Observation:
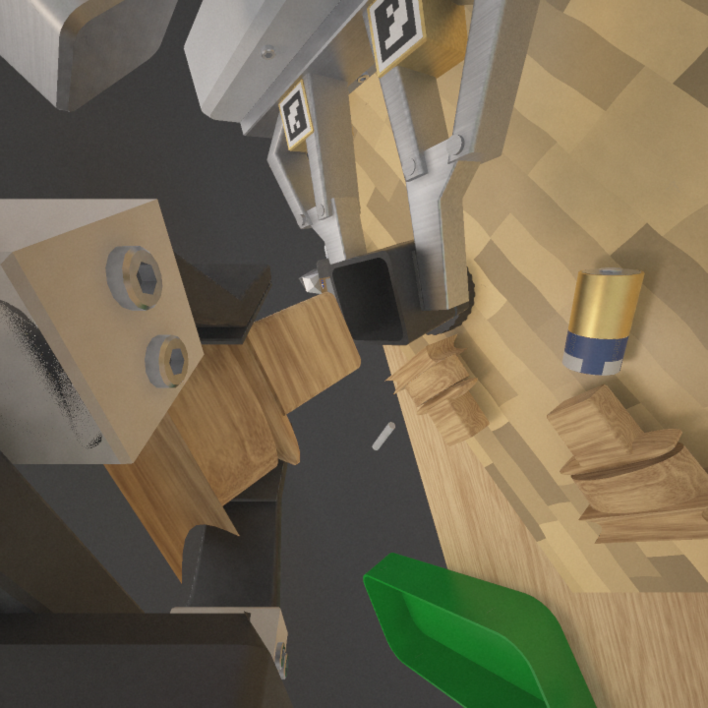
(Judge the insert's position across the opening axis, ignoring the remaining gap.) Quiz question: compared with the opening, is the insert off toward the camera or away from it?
Away from it
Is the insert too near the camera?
No
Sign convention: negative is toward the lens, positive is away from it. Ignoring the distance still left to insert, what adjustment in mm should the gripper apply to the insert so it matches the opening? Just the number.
-6.0
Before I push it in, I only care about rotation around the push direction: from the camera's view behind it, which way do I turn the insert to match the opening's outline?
Clockwise
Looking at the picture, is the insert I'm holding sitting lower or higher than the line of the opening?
lower
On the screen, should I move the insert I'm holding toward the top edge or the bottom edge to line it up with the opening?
top
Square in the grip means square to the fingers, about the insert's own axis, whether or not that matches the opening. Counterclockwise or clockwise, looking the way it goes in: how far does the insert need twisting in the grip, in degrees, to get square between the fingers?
clockwise, 30.3 degrees
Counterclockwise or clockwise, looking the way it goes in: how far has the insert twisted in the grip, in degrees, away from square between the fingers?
counterclockwise, 30.3 degrees
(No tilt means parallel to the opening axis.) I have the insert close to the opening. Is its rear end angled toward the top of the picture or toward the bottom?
Bottom
